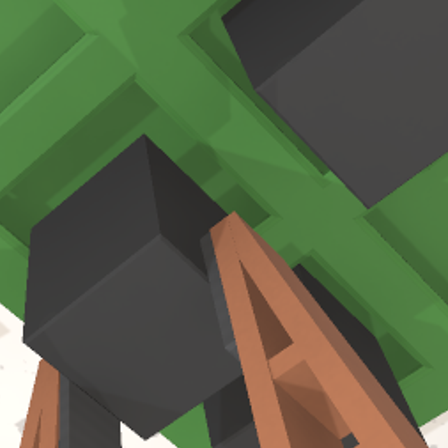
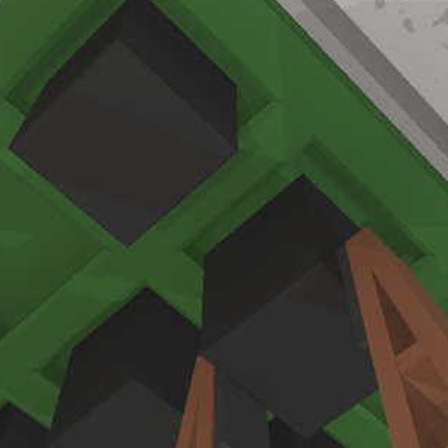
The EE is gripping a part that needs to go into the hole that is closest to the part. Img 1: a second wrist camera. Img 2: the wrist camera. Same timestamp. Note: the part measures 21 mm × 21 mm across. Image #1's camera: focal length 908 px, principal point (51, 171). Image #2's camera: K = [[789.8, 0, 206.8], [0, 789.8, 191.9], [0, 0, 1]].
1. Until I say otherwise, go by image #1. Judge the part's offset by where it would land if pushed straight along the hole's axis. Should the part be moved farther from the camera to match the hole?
No
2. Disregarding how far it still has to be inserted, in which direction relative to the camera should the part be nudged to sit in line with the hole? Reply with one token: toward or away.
toward
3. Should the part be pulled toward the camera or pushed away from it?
pulled
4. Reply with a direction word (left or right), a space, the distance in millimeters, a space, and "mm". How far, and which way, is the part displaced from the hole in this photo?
right 1.2 mm
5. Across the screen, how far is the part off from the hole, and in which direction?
1.2 mm to the right
